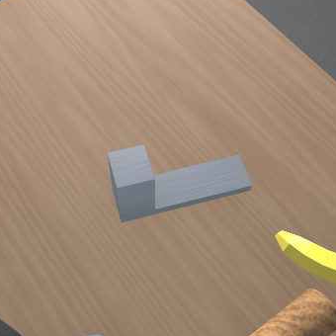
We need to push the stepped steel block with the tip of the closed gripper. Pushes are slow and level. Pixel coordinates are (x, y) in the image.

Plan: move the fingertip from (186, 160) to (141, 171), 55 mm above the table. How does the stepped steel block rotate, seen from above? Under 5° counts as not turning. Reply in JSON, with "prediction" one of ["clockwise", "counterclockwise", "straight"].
{"prediction": "straight"}
